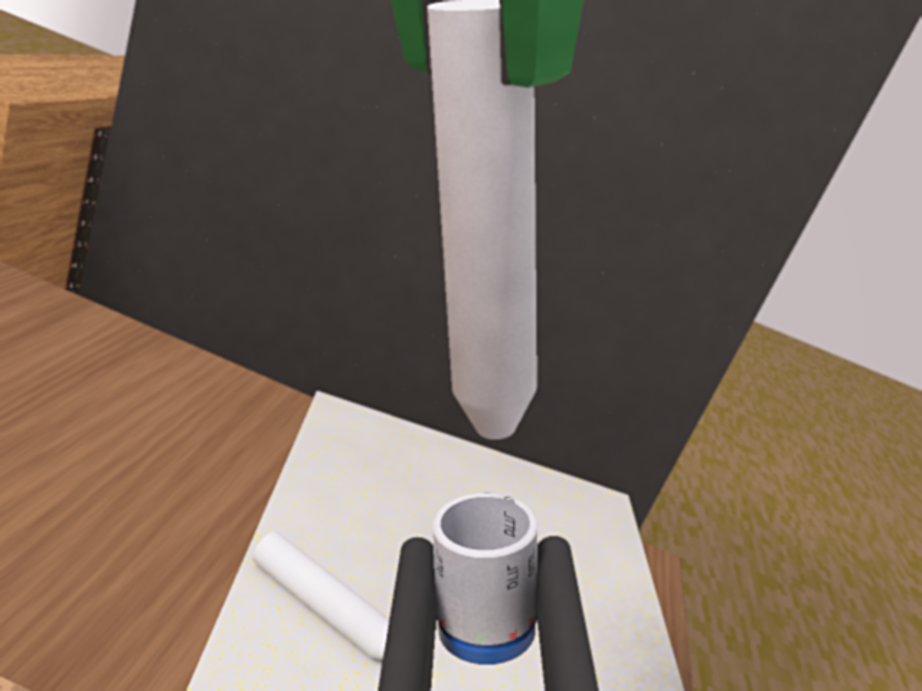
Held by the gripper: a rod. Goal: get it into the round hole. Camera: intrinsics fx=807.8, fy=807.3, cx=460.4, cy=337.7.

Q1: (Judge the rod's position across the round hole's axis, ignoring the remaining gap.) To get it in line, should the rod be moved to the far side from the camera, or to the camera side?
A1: To the camera side, 9 mm.

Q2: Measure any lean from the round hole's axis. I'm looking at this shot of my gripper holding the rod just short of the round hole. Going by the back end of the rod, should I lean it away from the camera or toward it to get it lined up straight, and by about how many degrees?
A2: Away from the camera, 5°

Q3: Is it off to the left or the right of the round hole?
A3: right

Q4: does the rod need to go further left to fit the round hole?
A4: yes

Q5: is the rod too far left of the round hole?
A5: no
